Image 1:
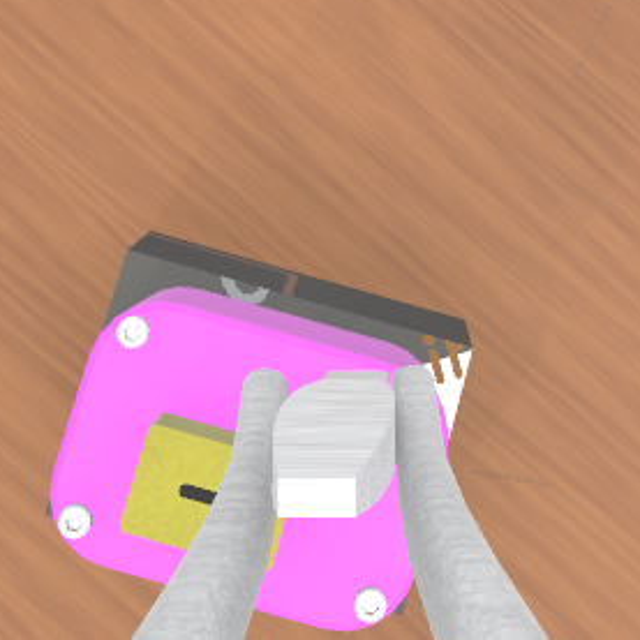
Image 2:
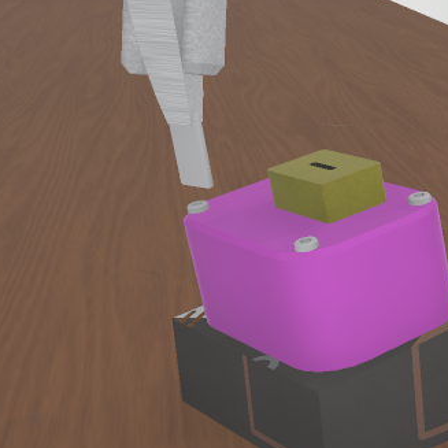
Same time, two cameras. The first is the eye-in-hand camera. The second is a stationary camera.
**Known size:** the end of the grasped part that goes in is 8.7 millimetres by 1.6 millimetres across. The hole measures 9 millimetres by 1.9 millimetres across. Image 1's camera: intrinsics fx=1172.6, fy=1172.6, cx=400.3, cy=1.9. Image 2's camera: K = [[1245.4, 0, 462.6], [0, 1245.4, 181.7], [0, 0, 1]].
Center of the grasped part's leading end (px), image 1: (357, 375)
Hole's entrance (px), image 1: (210, 497)
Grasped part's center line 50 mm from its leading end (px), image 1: (331, 453)
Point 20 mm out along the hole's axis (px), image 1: (191, 541)
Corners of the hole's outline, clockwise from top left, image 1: (181, 482), (242, 499), (238, 513), (177, 495)
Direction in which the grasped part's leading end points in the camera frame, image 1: [0.01, 0.16, 0.99]
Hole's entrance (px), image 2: (322, 166)
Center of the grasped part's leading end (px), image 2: (197, 185)
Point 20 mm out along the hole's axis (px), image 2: (304, 73)
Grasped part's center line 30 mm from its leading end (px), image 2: (169, 45)
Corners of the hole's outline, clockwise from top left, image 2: (307, 164), (314, 161), (338, 167), (330, 170)
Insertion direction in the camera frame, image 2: [0.15, 0.94, 0.30]
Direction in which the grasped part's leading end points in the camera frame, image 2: [0.11, 0.93, 0.35]
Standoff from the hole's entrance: 0 mm
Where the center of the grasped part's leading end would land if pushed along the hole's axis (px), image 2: (197, 186)
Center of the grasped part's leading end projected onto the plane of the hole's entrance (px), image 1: (357, 375)

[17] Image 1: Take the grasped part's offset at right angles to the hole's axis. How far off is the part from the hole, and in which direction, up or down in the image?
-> 16 mm up

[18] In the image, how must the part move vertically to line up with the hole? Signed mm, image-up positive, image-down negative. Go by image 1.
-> -16 mm

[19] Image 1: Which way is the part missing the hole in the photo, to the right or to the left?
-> It's missing it to the right.

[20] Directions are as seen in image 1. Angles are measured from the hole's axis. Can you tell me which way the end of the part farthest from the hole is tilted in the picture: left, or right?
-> Left

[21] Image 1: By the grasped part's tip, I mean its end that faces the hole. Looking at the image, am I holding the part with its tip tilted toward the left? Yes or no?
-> No

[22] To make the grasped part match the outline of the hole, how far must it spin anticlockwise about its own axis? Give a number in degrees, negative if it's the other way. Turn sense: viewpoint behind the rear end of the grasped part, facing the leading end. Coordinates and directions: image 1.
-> -16

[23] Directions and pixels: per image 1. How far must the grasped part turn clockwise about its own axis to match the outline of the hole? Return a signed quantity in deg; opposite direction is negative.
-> 16

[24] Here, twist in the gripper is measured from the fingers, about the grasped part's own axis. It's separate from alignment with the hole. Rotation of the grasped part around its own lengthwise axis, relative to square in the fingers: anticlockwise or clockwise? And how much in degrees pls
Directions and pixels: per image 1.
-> 0°

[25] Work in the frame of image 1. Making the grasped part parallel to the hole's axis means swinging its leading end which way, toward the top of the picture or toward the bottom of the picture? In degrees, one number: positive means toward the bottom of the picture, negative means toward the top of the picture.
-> -1

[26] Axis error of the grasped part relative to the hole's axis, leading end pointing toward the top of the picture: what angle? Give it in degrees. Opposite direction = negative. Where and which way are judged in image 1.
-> -1

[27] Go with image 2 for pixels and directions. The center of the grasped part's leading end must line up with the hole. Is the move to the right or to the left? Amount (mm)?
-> Right, 26 mm

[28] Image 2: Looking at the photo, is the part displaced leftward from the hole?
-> Yes
